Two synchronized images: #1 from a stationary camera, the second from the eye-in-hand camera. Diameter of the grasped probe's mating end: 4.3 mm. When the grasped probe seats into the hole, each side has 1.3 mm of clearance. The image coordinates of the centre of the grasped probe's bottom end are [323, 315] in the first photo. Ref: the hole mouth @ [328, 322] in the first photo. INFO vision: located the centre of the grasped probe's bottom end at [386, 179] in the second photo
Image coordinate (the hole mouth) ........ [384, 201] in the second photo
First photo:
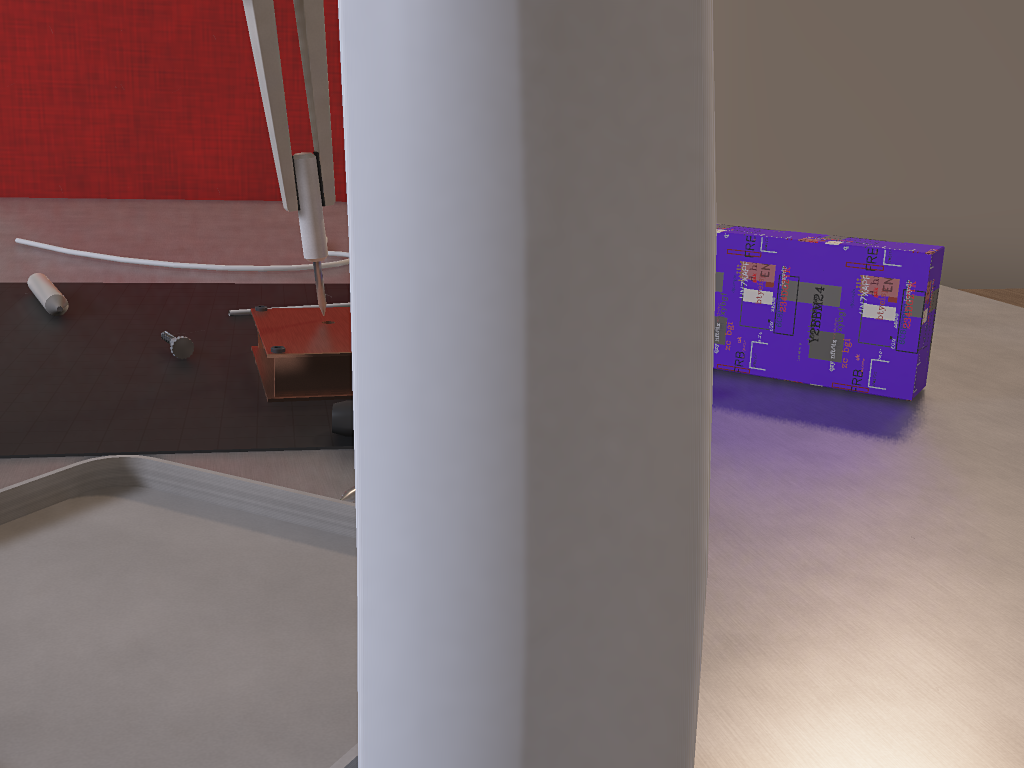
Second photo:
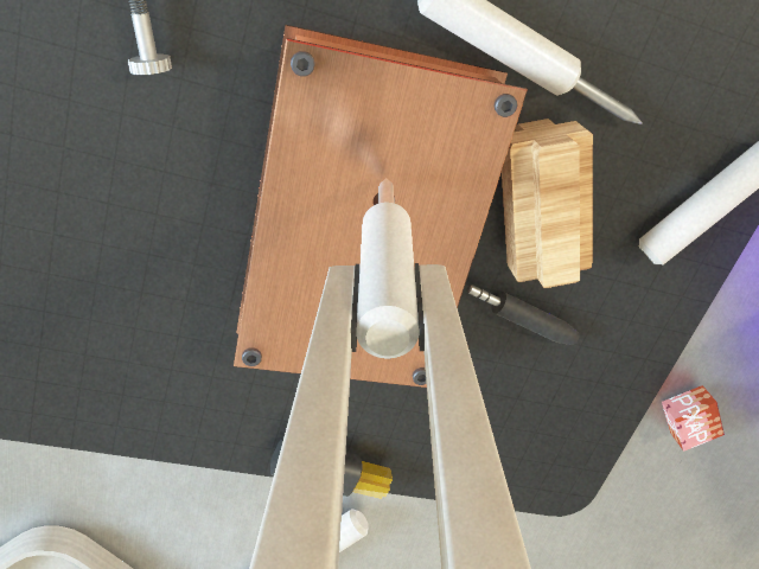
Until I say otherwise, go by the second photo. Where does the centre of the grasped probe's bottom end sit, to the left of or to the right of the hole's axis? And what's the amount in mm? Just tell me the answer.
2.9 mm right

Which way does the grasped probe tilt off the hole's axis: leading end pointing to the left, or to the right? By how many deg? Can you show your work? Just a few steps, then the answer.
Leading end at [386, 179]
50 mm back along its center line: [386, 255]
If it were straight, that would be at [413, 253]
The difference has a component of 26.1 px to the left
At about 4.13 px/mm, that's 26.1 / 4.13 = 6.3 mm
Its back end leans asin(6.3 / 50) = 7° that way, so its leading end points to the right
Final answer: 7° right

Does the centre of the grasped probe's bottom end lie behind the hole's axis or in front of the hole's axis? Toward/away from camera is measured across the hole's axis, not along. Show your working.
The second photo: leading end at [386, 179], hole at [384, 201]
The first photo: leading end at [323, 315], hole at [328, 322]
Let g be the gap along the axis, d the offset away from the second photo's camera, and s the offset to the right in the second photo
s ≈ 2.9 mm
In the second photo it looks -6.0 mm out along the axis: 0.4 g + 0.91 d - 0.01 s = -6.0
In the first photo it looks 3.5 mm out along the axis: 0.98 g - 0.16 d + 0.13 s = 3.5
Solving: g = 2.0 mm, d = -7.4 mm
Final answer: In front

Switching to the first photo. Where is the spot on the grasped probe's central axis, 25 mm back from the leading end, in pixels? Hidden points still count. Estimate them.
[318, 270]

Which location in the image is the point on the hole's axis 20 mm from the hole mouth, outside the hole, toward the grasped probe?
[328, 285]

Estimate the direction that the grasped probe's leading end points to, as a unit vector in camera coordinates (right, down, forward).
[0.07, 0.94, 0.32]

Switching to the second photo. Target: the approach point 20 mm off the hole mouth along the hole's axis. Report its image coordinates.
[393, 228]

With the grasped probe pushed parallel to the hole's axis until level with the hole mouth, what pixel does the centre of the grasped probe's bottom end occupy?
[385, 176]

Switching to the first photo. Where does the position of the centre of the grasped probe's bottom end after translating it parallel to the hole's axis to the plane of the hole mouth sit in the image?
[323, 319]

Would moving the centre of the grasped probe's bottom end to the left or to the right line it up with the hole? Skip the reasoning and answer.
Right

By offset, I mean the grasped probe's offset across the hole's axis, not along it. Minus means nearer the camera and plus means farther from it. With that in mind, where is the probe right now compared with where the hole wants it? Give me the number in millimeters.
+7.6 mm

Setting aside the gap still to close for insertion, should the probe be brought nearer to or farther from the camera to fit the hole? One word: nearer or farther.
nearer

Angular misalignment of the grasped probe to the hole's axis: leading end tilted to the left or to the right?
Right

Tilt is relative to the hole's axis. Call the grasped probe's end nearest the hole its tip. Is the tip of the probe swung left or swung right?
It's swung right.
